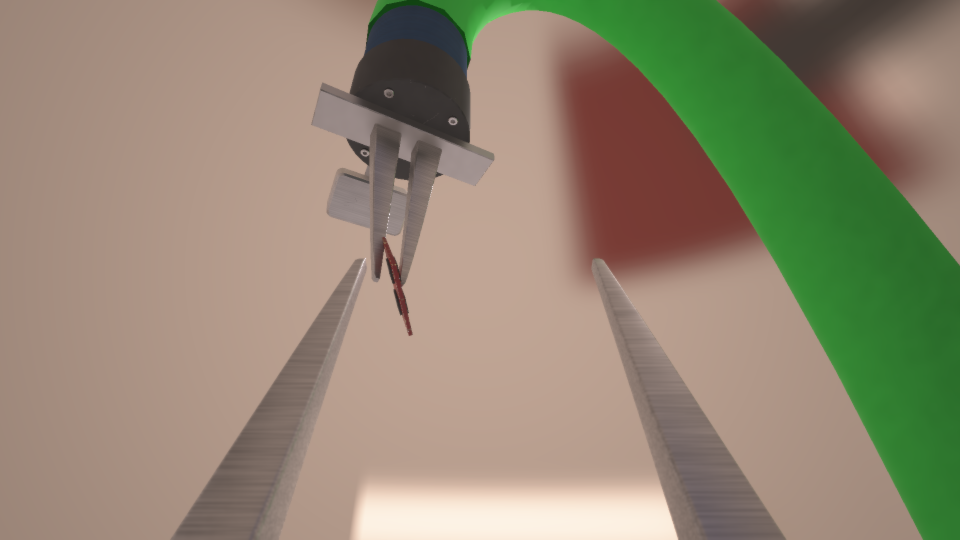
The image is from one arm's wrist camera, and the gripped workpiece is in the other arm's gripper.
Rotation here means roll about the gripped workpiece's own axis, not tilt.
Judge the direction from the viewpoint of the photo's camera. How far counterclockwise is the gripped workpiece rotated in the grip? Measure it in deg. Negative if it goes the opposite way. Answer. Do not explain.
30.7

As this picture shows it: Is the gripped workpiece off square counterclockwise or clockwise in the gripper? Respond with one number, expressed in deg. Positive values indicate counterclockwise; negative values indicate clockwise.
30.7

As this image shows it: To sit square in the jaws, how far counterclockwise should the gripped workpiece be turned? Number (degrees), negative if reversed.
-30.7
